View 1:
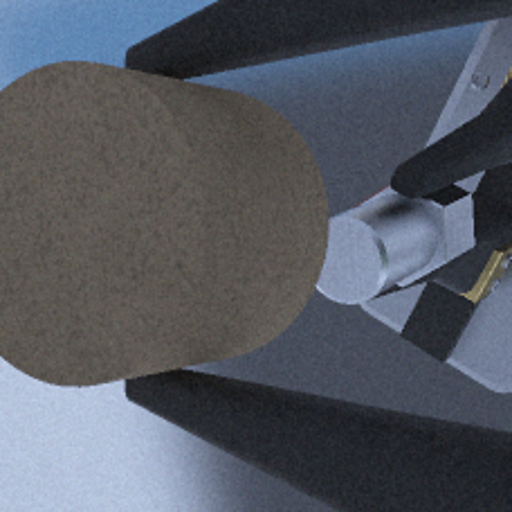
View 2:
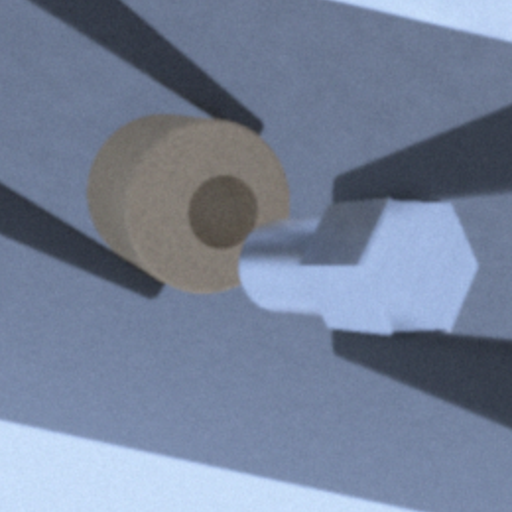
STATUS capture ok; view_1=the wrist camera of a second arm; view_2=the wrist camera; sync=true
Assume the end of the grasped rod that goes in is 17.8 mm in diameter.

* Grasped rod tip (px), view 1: (343, 261)
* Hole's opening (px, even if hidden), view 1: (188, 219)
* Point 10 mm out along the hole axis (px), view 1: (219, 220)
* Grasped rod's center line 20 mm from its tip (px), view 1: (383, 241)
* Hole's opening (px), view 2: (223, 212)
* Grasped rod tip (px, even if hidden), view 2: (277, 265)
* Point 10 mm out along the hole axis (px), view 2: (239, 217)
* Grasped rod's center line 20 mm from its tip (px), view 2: (332, 265)
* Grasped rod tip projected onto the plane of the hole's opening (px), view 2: (189, 228)
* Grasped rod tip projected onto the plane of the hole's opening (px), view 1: (217, 270)

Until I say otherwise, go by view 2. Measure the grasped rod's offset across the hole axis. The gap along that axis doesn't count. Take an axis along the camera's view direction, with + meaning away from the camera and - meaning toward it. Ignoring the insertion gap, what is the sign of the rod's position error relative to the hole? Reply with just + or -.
-

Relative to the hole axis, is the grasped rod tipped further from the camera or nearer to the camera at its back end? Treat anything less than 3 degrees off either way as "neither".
neither

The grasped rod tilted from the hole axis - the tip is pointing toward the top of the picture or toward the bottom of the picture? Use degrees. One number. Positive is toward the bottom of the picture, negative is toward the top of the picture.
11

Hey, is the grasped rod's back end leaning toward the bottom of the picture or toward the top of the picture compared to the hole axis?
Up

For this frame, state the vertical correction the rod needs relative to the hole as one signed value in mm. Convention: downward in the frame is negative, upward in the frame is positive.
+7 mm

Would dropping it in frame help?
No

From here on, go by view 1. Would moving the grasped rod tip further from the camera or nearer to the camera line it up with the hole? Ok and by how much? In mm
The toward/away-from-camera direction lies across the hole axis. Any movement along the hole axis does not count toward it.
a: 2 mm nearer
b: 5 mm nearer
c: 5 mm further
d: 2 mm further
c

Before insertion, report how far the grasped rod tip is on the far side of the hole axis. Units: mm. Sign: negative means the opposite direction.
-5

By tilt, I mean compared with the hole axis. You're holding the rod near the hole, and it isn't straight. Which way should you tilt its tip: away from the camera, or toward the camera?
toward
